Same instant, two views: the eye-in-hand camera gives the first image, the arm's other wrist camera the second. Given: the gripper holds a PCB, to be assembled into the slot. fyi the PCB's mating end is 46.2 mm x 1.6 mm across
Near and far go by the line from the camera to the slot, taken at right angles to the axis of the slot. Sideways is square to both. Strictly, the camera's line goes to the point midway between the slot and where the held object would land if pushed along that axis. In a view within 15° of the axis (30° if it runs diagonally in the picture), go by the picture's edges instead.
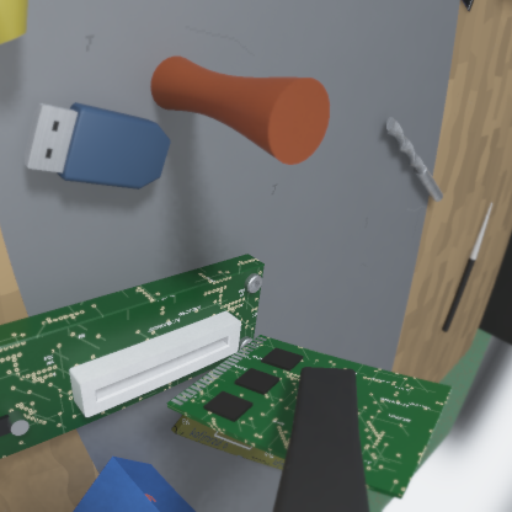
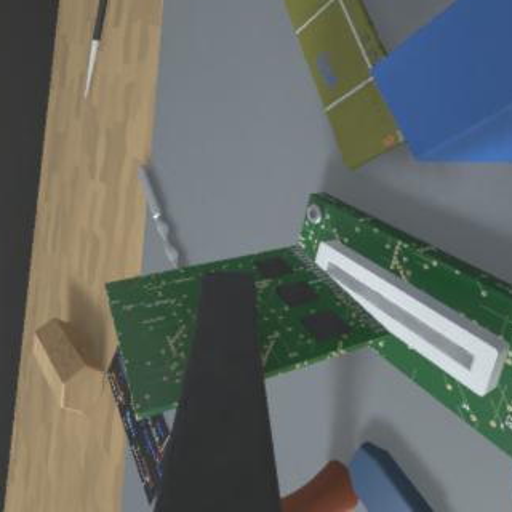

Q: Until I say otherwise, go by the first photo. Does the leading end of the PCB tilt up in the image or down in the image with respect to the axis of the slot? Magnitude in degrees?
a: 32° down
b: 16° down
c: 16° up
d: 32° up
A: b
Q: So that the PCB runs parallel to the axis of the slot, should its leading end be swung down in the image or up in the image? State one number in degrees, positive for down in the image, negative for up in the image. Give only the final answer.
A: -16
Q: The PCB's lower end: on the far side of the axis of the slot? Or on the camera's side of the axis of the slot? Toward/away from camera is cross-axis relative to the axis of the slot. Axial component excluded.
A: Far side
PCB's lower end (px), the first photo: (218, 367)
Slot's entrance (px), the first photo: (168, 367)
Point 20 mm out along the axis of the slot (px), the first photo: (211, 406)
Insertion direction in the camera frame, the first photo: [-0.76, -0.36, 0.54]
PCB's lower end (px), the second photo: (337, 284)
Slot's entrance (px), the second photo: (388, 306)
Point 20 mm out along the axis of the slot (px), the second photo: (344, 321)
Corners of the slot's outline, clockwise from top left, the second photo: (327, 260), (473, 355), (469, 368), (324, 270)
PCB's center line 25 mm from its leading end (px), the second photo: (264, 302)
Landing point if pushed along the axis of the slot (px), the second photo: (352, 280)
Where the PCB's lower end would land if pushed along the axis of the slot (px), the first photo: (202, 354)
